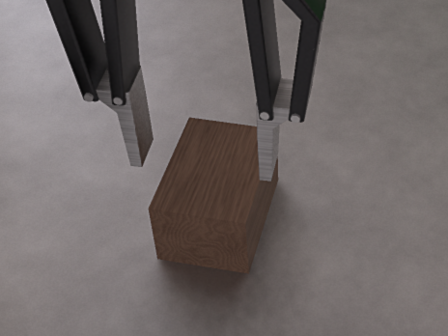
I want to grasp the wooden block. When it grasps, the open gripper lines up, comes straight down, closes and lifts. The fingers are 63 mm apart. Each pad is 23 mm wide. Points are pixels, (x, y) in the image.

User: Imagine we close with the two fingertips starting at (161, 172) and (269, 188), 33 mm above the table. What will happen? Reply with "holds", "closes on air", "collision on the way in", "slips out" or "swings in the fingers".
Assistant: holds
